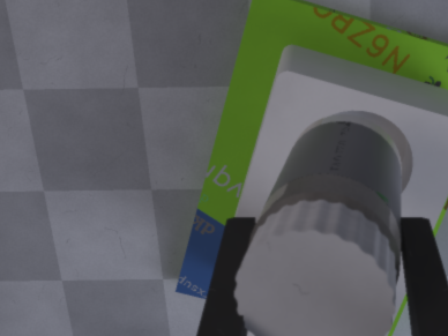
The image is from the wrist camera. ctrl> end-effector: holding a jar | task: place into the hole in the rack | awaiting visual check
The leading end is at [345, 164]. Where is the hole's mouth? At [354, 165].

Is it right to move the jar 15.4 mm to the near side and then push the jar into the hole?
No. That move goes the wrong way. Tilt the jar's back end 8 deg right and 3 deg to the far side, pivoting on its leading end. Shift the jar 15.4 mm to the far side. Then push it straight in.

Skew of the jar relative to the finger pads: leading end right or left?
Right
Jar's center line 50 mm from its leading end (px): [323, 258]
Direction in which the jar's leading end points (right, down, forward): [0.15, -0.30, 0.94]
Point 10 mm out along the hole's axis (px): [355, 178]
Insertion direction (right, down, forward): [0.00, -0.34, 0.94]
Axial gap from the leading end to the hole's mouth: 28.6 mm
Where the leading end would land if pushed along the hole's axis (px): [342, 127]
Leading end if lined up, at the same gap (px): [359, 206]
